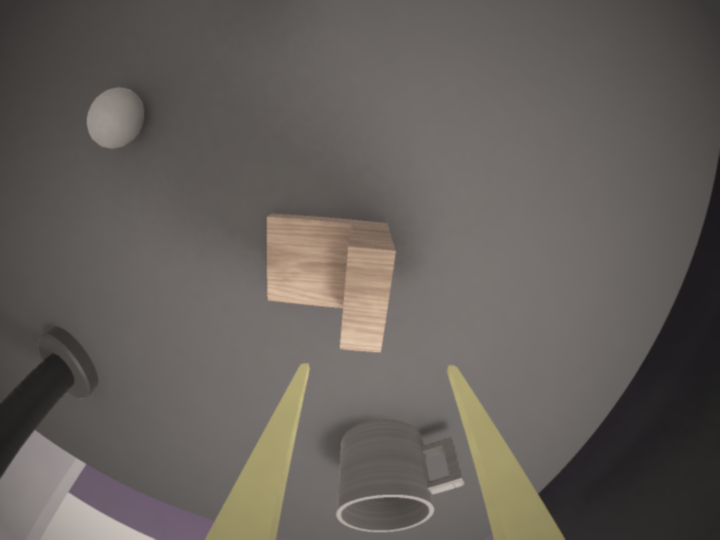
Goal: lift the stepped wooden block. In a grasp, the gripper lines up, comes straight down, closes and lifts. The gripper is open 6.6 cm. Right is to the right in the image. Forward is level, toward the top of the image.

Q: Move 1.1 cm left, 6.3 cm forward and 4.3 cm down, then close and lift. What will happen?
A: The fingers miss it, and close on air.
